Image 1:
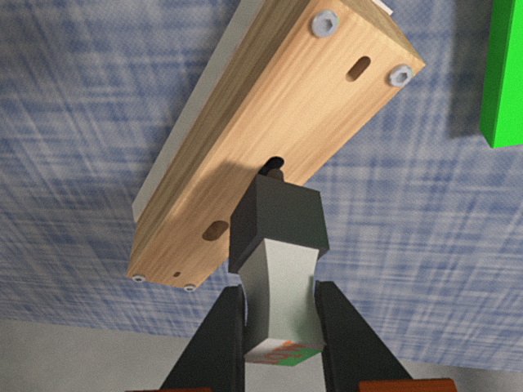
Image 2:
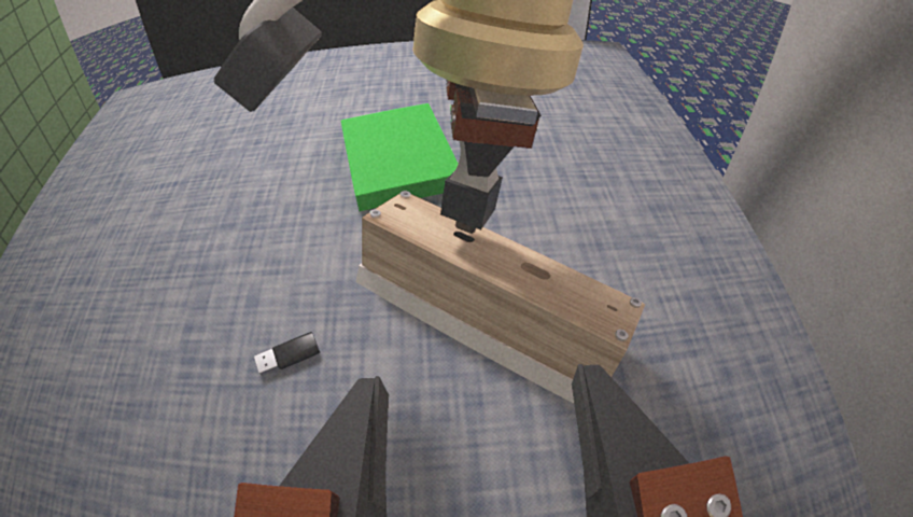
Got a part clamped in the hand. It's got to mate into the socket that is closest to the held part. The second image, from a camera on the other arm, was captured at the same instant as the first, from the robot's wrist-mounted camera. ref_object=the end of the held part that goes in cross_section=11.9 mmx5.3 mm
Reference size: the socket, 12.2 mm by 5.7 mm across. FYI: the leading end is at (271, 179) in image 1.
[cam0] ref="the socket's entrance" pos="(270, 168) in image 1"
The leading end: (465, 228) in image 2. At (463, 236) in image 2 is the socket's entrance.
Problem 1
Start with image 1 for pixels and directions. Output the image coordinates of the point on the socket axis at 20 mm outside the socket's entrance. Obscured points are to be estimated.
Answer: (275, 212)
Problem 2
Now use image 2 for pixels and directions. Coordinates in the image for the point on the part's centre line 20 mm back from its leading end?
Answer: (470, 198)
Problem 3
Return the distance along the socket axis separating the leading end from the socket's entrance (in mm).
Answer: 5
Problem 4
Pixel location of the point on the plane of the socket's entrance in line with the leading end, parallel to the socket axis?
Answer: (463, 236)
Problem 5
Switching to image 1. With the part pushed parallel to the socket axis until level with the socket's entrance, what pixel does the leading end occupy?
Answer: (270, 168)
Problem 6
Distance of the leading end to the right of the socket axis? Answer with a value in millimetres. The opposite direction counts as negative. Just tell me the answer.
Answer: 0
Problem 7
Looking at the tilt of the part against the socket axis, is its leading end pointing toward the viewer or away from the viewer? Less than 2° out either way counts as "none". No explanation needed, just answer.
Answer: none
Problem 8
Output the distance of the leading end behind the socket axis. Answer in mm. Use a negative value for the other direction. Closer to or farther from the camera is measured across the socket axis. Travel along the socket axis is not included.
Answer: 0
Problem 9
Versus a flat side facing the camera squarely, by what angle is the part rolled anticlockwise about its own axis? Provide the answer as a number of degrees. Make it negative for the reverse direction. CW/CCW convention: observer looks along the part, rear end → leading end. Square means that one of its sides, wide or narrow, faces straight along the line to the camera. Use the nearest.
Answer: -27
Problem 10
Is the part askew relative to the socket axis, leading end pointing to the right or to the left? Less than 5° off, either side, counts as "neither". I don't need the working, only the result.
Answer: neither
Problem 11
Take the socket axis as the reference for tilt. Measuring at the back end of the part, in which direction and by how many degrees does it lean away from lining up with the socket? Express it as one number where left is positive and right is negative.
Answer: +3°
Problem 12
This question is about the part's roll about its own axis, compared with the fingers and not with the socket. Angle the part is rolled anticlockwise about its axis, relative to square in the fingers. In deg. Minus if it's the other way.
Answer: -27
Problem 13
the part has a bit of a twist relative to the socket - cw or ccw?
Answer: ccw
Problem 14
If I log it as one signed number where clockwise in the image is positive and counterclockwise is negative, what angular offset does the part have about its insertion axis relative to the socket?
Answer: -9°
